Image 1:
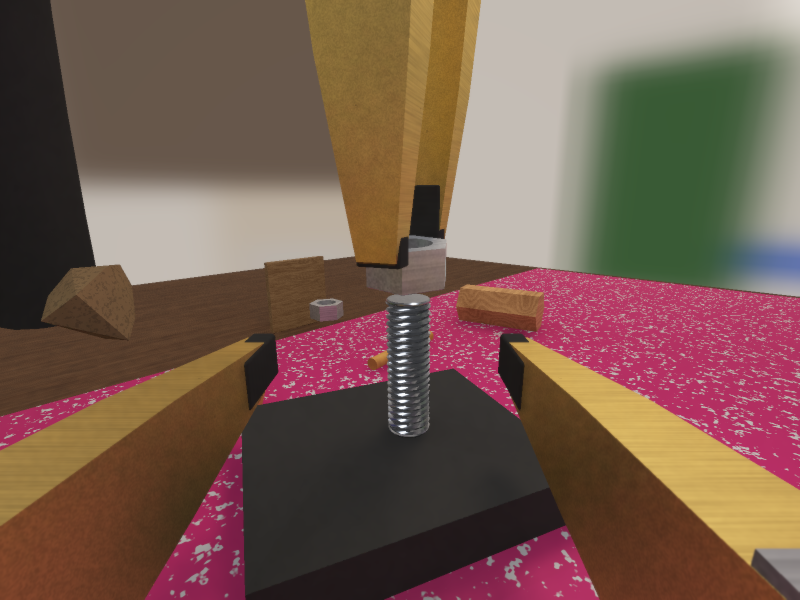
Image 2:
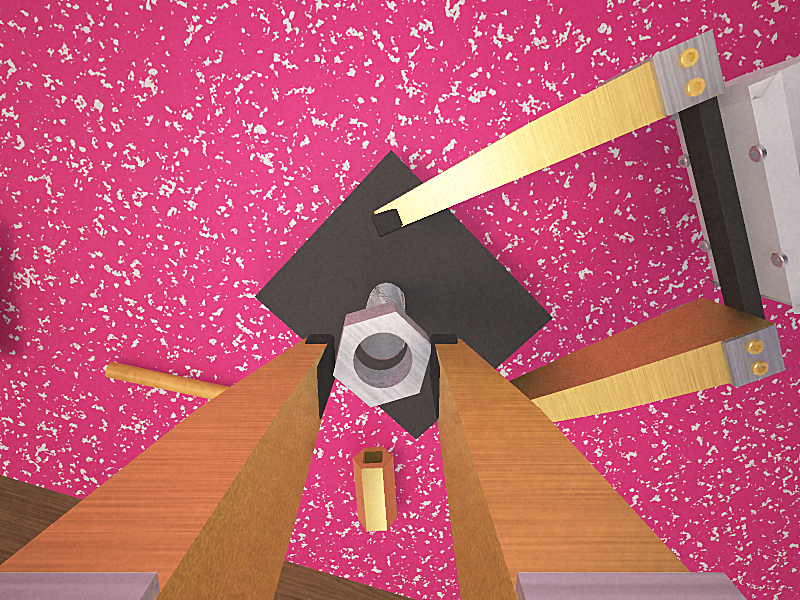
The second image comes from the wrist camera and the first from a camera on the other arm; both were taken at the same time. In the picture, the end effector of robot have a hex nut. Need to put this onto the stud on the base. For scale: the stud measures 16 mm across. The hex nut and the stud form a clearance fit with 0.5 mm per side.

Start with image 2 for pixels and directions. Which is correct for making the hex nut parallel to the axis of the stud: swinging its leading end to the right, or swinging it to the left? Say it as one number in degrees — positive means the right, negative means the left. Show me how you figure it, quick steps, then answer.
Leading end at [380, 345]
10 mm back along its center line: [382, 356]
If it were straight, that would be at [379, 357]
The difference has a component of 2.9 px to the right
At about 3.41 px/mm, that's 2.9 / 3.41 = 0.9 mm
Its back end leans asin(0.9 / 10) = 5° that way, so its leading end points to the left
Answer: 5

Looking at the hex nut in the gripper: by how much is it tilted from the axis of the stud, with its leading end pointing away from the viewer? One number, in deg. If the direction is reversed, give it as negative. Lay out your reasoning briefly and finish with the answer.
If it were straight, the hex nut would be seen about 21° from end-on
It's seen about 19° from end-on
Its back end leans 21 - 19 = 2° toward the viewer, so its leading end points away from the viewer
Answer: 2

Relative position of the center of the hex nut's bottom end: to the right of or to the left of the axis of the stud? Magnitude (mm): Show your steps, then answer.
Leading end at [380, 345], stud at [382, 338]
Gap along the axis ≈ 5.6 mm
Pushed straight on, it lands at [381, 339]
Its miss has a component of 0.7 px to the left
Scale that way ≈ 3.05 px/mm
Offset = 0.7 / 3.05 = 0.2 mm
Answer: left, 0.2 mm

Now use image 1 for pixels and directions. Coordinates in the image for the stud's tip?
[408, 298]

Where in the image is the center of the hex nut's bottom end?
[407, 282]

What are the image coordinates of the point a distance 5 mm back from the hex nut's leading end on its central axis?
[407, 268]

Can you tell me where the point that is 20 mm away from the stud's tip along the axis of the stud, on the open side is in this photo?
[408, 240]

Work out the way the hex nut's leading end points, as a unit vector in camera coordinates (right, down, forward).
[0.01, 0.94, 0.34]

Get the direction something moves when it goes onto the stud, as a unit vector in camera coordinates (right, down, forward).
[0.01, 0.97, 0.25]

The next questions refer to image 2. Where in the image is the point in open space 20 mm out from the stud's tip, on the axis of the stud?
[379, 362]

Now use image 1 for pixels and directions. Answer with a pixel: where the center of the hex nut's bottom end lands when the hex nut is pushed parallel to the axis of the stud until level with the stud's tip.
[407, 297]
